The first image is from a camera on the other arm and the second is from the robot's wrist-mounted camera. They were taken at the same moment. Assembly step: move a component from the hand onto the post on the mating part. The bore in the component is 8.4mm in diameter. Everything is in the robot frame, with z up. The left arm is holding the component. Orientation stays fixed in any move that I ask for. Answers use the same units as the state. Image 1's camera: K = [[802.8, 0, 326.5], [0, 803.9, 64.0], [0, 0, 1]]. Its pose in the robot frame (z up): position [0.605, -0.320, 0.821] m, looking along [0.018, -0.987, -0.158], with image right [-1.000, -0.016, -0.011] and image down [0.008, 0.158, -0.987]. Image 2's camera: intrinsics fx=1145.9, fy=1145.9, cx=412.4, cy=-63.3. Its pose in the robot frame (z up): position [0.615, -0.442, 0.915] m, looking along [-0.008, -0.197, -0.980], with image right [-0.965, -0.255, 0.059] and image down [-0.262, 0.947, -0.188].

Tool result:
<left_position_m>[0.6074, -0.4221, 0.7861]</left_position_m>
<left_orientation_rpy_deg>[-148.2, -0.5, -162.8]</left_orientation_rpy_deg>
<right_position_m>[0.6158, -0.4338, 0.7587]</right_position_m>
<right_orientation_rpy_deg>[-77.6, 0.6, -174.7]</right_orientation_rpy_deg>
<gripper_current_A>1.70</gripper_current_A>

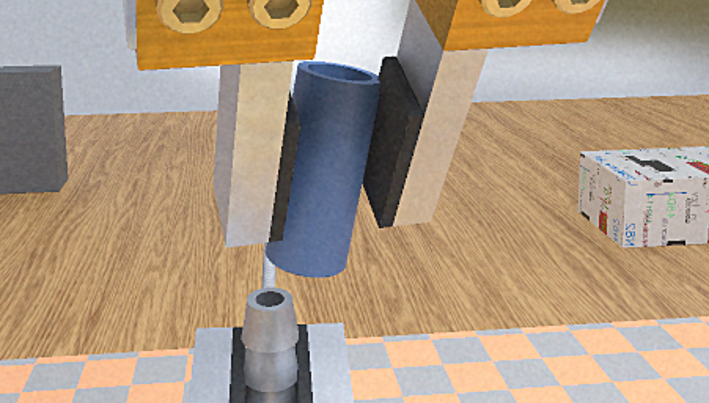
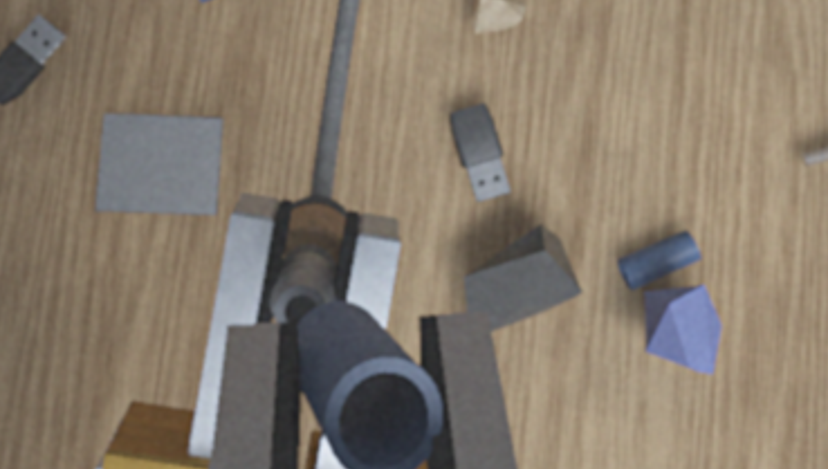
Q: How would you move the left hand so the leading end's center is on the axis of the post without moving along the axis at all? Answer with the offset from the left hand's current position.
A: [0.0049, -0.0015, 0.0002]
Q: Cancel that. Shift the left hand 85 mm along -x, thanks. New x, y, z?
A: [0.5224, -0.4221, 0.7861]
